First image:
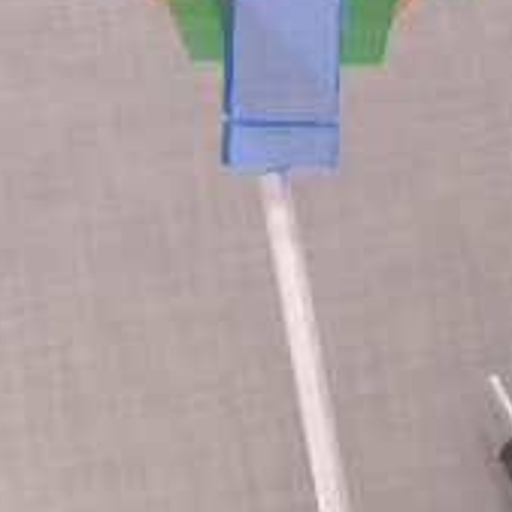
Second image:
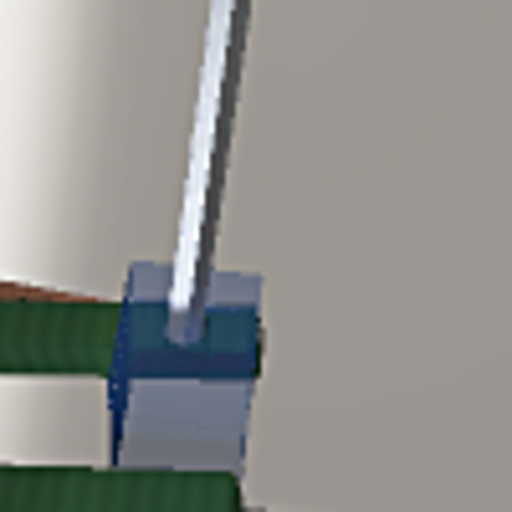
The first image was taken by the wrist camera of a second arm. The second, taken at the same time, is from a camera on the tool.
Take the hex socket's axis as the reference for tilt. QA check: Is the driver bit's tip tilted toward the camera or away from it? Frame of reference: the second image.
The tip is tilted 12° toward the camera.
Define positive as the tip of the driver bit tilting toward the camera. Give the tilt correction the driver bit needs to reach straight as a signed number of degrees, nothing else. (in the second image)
-12
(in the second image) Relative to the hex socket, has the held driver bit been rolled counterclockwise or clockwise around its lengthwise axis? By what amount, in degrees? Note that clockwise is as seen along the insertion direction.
Can't tell exactly from this view: probably between 11 degrees clockwise and 20 degrees counterclockwise. I'd look again from closer, or from another side.
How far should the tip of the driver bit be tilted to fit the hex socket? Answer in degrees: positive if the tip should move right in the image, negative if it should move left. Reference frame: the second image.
+4°
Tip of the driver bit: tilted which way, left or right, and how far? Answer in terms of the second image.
4° to the left
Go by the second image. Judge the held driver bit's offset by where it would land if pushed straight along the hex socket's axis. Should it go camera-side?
No.
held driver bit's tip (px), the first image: (272, 170)
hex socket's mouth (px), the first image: (280, 167)
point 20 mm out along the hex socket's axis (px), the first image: (276, 315)
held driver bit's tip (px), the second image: (183, 333)
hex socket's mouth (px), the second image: (187, 326)
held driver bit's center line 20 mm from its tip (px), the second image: (204, 189)
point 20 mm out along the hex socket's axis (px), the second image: (191, 213)
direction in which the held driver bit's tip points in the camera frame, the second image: [-0.14, 0.81, 0.57]
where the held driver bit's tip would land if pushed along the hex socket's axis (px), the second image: (183, 336)
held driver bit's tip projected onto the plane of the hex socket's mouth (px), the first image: (272, 167)
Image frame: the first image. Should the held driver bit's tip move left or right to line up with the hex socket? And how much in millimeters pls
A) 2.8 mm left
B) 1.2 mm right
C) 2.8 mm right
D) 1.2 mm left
B
